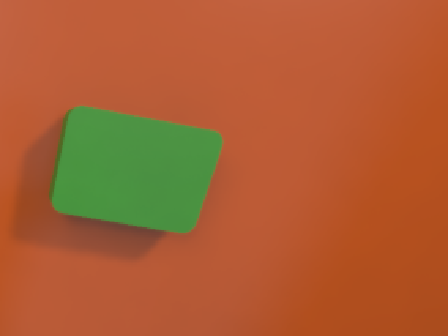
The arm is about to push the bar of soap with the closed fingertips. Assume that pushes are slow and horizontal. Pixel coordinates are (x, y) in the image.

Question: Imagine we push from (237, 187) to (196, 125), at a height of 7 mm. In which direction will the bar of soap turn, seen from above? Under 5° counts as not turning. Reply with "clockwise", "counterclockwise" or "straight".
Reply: counterclockwise
